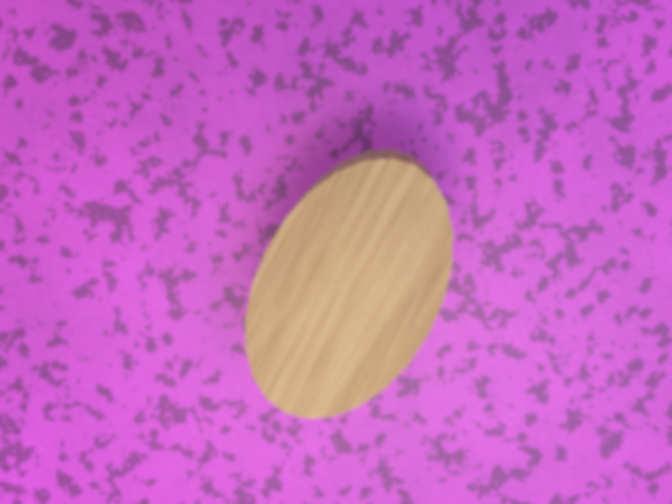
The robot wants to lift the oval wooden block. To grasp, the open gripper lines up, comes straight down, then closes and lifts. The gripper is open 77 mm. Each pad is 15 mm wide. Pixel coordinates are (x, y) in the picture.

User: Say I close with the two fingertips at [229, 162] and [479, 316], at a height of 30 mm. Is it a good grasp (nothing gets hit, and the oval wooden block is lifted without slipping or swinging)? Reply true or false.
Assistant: true
